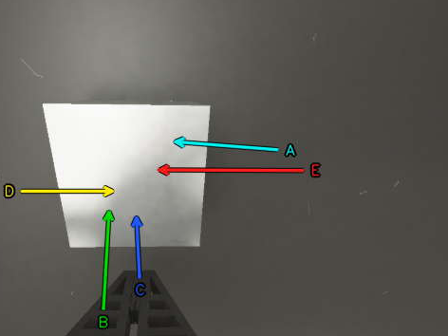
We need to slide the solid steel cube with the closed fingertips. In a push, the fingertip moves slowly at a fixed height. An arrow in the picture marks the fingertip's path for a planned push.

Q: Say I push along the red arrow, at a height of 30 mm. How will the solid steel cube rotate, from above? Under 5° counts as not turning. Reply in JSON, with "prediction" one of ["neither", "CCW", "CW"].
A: {"prediction": "neither"}
